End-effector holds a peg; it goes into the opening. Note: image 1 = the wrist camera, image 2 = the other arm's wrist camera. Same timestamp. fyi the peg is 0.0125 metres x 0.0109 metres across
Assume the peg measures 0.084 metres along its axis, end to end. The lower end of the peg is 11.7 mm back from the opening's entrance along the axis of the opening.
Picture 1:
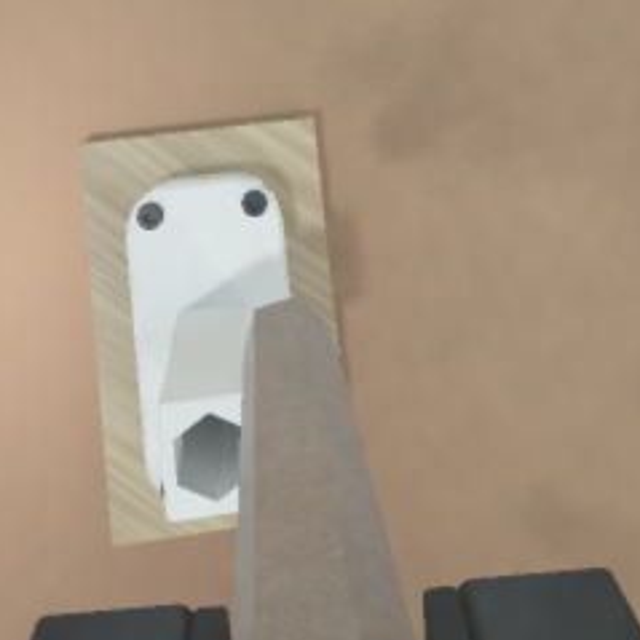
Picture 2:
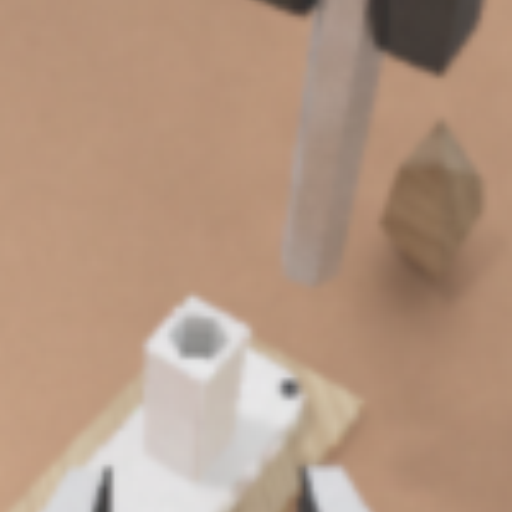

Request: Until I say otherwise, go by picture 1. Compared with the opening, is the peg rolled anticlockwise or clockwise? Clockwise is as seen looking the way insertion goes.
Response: clockwise

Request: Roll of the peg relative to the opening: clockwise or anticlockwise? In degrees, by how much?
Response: 19.7° clockwise

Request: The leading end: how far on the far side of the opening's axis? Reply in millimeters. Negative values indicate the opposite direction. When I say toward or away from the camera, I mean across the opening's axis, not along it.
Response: -20.7

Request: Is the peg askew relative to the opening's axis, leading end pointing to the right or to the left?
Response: right

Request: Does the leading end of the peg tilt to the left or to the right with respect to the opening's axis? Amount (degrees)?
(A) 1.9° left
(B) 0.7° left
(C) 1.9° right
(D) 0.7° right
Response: C
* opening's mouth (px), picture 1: (212,457)
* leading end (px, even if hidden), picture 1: (287,339)
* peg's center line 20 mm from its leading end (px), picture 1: (295,410)
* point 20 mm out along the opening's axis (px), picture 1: (209,546)
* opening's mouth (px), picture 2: (198,337)
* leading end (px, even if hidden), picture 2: (309,267)
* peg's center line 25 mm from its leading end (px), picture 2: (326,167)
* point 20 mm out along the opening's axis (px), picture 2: (204,268)
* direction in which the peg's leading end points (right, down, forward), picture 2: [-0.04, 0.51, 0.86]
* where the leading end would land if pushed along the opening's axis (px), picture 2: (301,306)
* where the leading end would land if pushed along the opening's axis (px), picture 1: (281,309)

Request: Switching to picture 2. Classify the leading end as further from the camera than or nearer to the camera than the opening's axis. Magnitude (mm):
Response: 12.4 mm further

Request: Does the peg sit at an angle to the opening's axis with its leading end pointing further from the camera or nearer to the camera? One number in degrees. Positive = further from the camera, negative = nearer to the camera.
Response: -0.8

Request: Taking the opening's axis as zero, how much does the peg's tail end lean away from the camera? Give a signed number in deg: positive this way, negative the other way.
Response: +0.8
